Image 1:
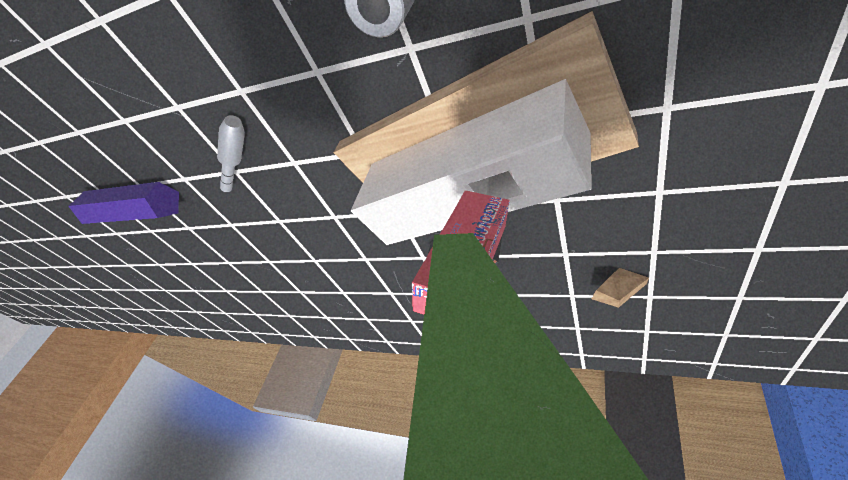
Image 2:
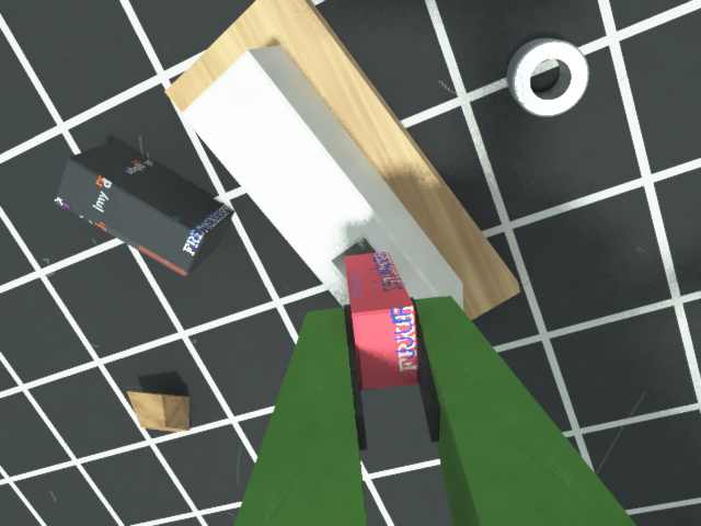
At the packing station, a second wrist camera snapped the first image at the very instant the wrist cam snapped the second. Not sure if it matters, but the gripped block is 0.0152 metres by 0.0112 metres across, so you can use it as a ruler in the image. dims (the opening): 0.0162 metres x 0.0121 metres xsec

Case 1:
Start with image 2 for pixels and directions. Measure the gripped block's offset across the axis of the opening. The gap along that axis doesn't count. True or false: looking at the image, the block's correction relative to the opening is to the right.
False
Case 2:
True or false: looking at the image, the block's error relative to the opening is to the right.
True
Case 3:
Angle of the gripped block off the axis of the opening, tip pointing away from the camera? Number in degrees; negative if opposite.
+12
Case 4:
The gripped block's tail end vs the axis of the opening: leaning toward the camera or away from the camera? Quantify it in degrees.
Toward, 12 degrees
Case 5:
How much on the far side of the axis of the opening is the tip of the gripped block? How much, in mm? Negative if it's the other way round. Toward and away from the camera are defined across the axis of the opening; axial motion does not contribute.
-3.0
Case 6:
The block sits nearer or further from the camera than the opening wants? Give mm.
Nearer, 3.0 mm.
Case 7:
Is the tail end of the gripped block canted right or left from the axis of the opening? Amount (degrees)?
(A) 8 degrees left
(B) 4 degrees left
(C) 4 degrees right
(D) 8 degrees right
D
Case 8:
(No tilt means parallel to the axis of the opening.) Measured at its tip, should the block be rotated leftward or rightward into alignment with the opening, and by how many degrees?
Rightward, 8°
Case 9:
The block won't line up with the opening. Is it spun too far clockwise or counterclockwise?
It's spun 32° too far clockwise.
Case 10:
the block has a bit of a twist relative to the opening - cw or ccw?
cw
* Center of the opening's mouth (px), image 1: [495, 191]
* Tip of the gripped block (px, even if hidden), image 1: [485, 207]
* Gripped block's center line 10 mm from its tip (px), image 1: [477, 224]
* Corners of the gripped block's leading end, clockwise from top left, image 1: [466, 191], [508, 199], [504, 224], [464, 215]
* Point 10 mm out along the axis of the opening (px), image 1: [491, 211]
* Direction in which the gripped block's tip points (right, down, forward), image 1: [0.36, -0.60, 0.71]
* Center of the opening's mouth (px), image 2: [364, 272]
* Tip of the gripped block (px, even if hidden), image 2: [368, 281]
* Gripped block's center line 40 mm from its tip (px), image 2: [383, 336]
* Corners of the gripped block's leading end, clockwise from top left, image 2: [346, 257], [385, 253], [390, 305], [352, 309]
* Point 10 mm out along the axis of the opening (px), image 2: [359, 287]
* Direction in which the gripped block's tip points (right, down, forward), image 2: [-0.03, -0.26, 0.97]
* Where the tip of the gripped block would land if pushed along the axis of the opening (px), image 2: [374, 265]
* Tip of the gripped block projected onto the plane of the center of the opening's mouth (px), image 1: [490, 184]
